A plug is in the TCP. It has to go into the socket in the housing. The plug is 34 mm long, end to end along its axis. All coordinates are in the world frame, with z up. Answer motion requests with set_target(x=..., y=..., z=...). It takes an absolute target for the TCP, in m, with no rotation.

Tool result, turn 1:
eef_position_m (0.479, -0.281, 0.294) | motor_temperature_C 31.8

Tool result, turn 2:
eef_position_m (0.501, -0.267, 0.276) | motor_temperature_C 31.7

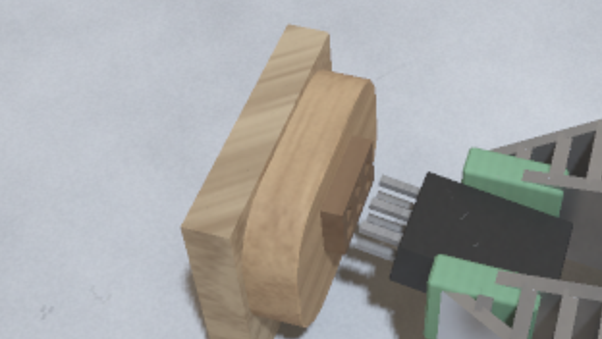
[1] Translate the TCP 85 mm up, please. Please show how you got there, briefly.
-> Now at (0.501, -0.267, 0.276)
Move by (0.000, 0.000, 0.085)
x: 0.501 + 0.000 = 0.501
y: -0.267 + 0.000 = -0.267
z: 0.276 + 0.085 = 0.361
So: set_target(x=0.501, y=-0.267, z=0.361)
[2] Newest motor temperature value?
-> 31.7 C
